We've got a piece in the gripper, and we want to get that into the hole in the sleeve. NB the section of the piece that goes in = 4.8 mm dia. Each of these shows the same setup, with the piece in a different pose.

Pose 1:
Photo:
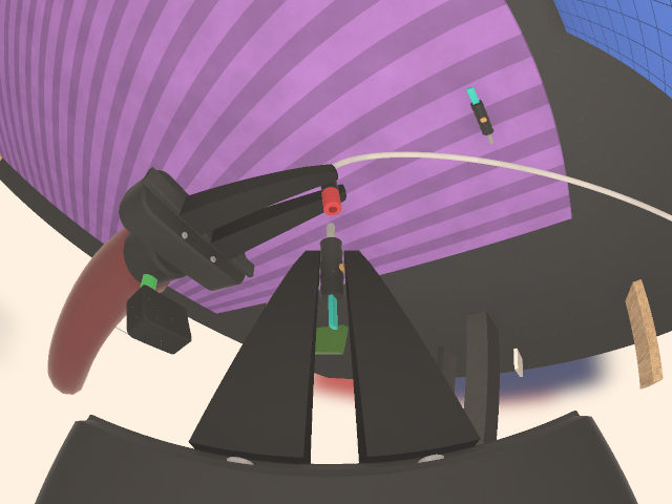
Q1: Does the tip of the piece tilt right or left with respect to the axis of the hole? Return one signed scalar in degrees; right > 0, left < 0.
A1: 5

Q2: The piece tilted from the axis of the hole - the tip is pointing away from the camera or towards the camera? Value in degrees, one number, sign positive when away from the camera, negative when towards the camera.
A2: -2

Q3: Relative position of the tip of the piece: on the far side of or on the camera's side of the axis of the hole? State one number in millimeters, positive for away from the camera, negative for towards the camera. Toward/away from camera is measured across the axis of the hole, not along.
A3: 2
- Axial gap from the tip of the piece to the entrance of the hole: 10 mm

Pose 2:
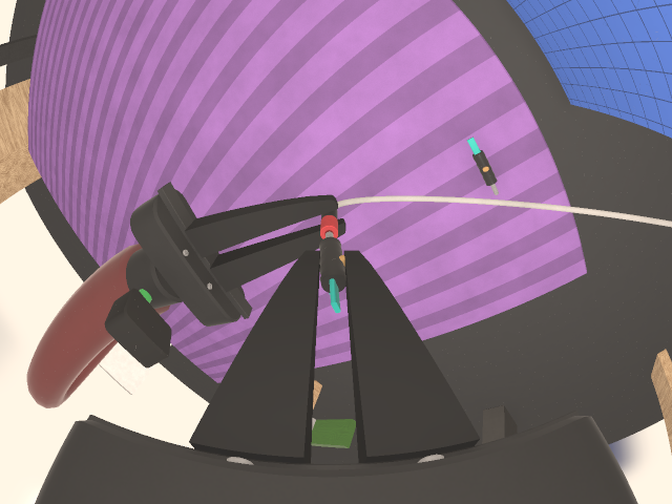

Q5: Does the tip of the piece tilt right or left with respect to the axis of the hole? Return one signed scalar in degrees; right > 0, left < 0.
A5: -3

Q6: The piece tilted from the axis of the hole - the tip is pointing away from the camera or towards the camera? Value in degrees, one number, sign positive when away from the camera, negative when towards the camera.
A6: 0

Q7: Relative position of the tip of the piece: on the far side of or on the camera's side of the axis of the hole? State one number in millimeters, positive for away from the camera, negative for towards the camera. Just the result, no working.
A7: 0
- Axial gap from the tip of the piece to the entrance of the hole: 0 mm

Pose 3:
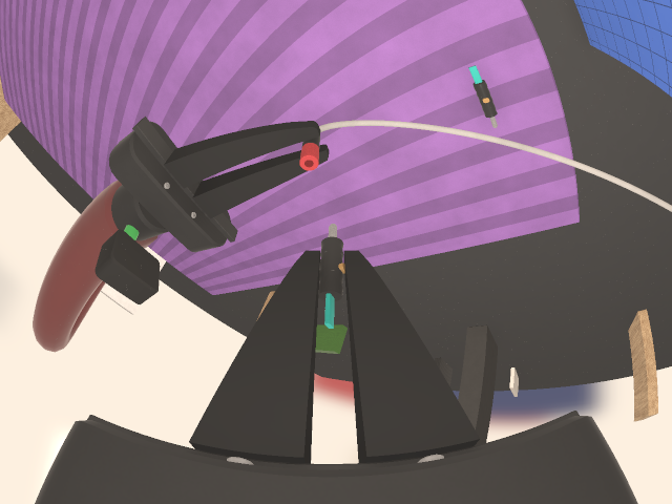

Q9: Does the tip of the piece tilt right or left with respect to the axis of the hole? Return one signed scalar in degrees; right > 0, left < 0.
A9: 2

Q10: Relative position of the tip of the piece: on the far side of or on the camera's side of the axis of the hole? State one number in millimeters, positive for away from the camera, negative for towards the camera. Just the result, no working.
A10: 26
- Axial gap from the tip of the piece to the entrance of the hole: 24 mm

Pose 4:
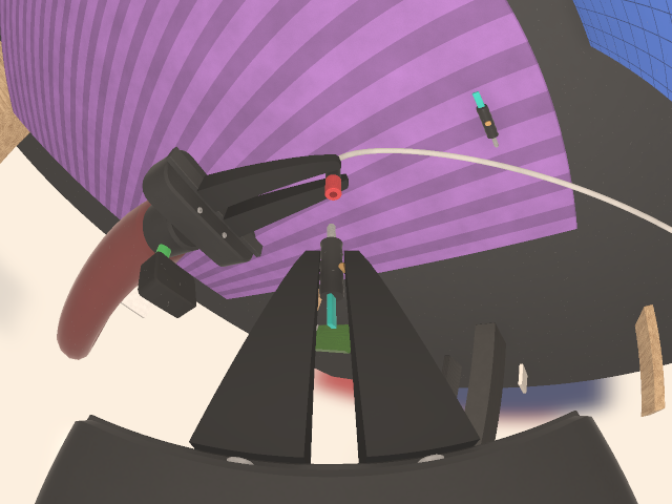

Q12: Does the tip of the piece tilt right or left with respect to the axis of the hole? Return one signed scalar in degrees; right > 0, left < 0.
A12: 0

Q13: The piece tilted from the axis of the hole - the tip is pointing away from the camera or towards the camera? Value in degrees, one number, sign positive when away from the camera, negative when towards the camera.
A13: 0

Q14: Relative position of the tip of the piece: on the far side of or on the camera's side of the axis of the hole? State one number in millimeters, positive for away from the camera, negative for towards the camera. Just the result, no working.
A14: -3
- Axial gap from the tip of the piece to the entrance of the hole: 30 mm

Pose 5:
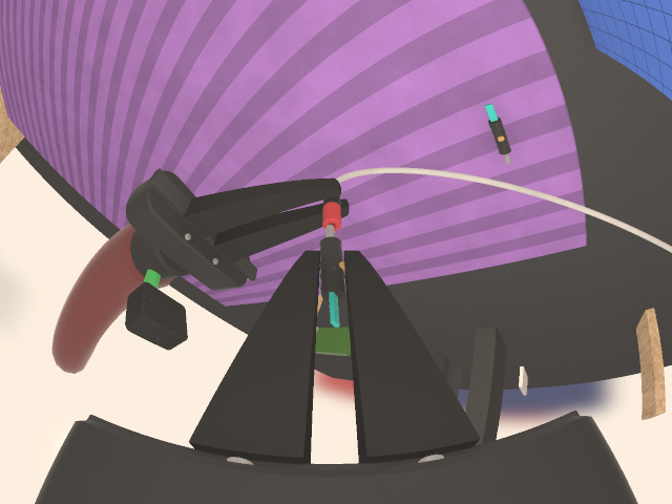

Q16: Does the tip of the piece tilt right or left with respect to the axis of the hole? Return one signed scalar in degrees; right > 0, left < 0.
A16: -2

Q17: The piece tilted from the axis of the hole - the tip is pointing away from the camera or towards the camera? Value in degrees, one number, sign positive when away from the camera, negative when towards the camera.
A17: 3

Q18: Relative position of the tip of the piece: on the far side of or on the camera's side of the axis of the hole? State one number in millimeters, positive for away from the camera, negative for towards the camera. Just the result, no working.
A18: -1
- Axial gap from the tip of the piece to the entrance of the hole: 1 mm

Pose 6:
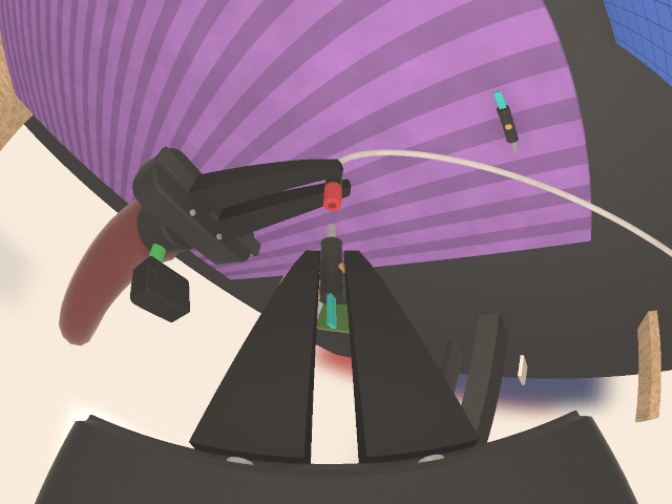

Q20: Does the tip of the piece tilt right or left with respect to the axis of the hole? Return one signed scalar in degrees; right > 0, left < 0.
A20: -3

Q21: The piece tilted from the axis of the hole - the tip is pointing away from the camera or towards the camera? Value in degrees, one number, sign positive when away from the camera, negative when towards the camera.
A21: 5

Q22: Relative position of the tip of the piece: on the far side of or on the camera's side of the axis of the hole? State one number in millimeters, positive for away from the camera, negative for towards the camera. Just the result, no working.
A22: 3
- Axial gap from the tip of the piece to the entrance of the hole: 12 mm

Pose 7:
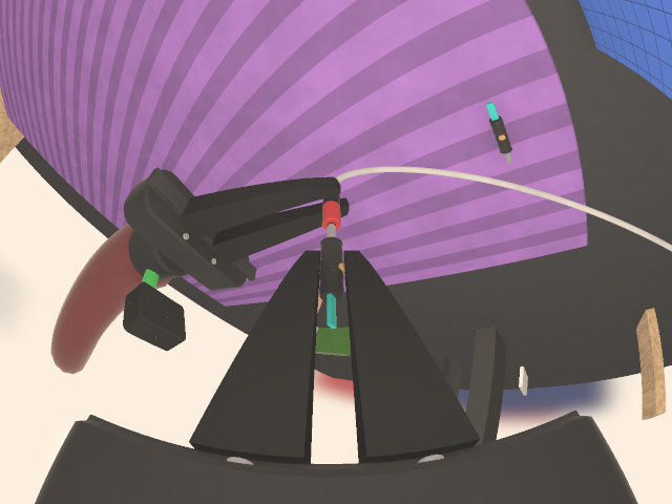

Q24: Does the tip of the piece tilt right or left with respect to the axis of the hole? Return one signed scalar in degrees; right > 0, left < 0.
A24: 0

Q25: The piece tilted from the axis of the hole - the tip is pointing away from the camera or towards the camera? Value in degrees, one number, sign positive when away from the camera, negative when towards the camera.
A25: 0

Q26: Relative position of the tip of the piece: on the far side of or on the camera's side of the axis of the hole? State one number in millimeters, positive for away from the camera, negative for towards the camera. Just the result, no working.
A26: 0
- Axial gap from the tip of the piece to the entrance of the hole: 0 mm

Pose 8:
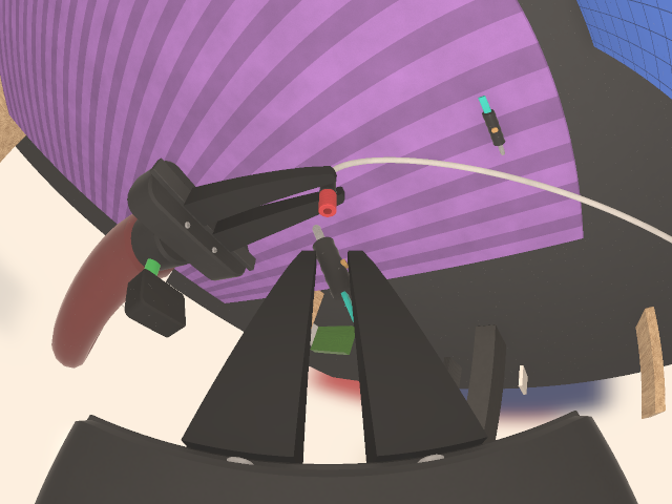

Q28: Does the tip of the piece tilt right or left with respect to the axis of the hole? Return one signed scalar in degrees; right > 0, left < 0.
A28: -20

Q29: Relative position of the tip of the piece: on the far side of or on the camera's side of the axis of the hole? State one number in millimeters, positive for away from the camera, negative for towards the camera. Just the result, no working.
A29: 1
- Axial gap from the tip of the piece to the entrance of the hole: 12 mm
